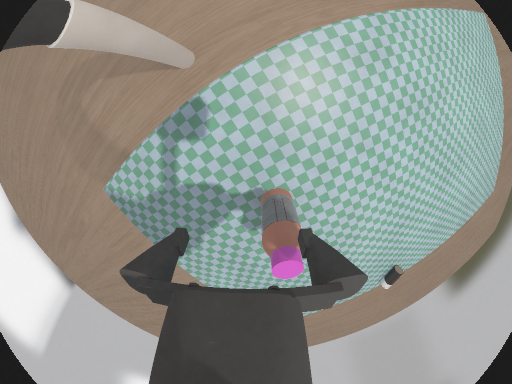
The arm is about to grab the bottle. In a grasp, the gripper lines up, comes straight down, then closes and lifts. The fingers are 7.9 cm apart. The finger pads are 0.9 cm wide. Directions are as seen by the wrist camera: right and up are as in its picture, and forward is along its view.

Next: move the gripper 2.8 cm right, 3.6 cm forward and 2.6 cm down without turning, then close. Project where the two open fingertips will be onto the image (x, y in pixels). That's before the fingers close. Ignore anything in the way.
(233, 253) and (317, 250)

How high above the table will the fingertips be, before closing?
8.8 cm

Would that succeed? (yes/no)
yes
